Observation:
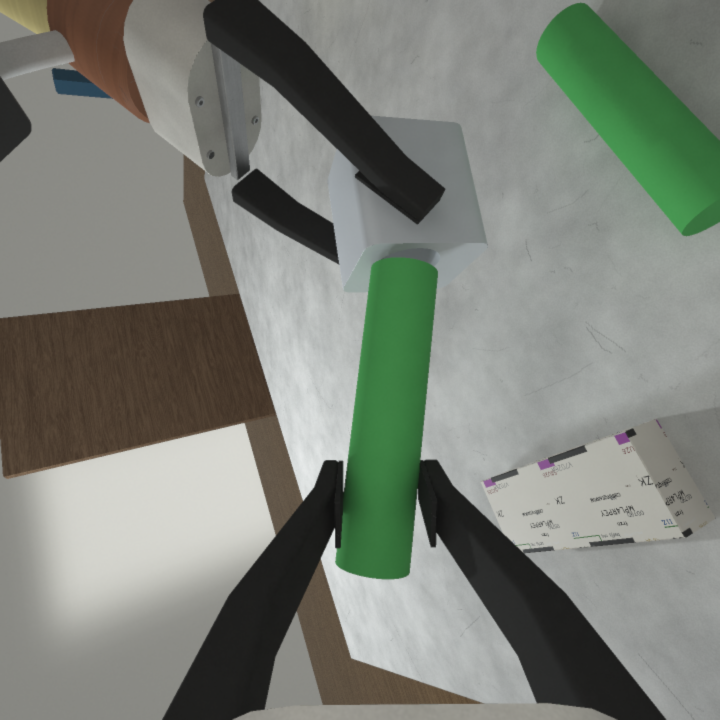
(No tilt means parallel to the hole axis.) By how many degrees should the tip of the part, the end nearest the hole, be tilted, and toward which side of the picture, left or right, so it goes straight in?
15° to the left
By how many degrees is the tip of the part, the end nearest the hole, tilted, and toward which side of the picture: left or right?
15° to the right
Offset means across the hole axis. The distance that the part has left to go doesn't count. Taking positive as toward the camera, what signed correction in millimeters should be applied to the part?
-8.8 mm
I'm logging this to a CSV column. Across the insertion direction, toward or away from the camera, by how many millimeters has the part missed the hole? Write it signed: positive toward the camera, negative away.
8.8
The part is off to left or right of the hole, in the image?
Left
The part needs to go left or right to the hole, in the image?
Right
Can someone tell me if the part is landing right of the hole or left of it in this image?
It's landing left of it.
